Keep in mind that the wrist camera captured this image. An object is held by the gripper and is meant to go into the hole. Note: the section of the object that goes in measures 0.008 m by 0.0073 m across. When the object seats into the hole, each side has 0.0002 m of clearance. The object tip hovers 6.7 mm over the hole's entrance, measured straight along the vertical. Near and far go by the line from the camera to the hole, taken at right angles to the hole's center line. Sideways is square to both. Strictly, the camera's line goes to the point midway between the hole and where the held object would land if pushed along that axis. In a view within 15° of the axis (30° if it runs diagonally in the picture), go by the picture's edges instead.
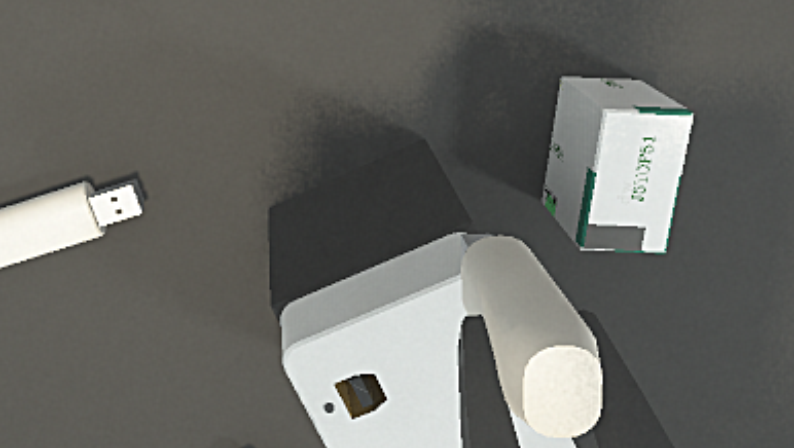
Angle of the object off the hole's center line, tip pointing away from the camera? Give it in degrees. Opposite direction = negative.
6

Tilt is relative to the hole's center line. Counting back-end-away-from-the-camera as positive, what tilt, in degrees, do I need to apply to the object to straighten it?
6 degrees

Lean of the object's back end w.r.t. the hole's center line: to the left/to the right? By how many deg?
left, 1 degree

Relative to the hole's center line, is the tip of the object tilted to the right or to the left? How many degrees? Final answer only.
right, 1 degree

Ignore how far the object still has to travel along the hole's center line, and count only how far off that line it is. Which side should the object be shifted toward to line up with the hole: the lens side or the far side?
the far side

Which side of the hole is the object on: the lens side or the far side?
the lens side

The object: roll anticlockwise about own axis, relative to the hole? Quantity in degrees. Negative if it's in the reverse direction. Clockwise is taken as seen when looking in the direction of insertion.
-23

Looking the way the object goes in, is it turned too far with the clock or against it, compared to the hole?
With it
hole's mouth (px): [361, 394]
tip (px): [483, 256]
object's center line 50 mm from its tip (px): [556, 382]
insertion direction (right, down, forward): [0.07, -0.32, 0.94]
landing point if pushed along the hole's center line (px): [475, 241]
